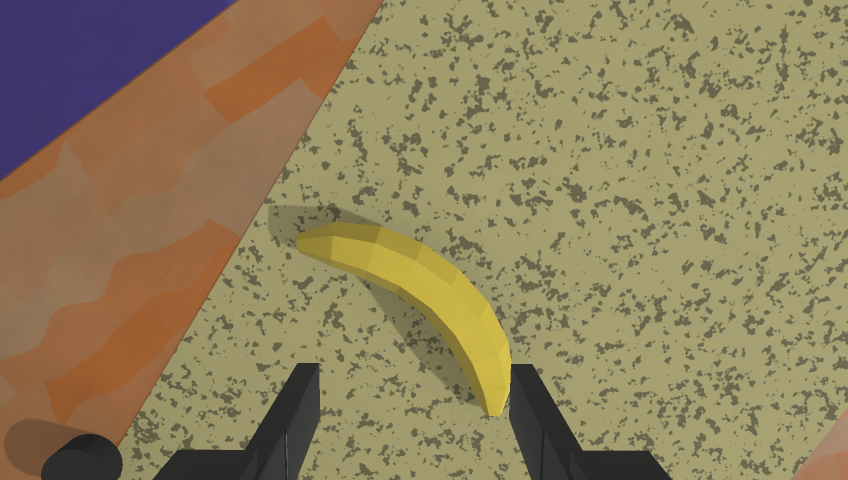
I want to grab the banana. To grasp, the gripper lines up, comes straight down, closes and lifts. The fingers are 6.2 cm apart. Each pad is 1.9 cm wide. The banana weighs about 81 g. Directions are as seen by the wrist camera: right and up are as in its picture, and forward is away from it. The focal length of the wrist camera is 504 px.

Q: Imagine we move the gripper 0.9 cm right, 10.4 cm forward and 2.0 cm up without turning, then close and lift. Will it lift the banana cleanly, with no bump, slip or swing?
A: No.

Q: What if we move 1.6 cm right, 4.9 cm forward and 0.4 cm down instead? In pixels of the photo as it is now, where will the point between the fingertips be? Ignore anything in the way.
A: (454, 366)
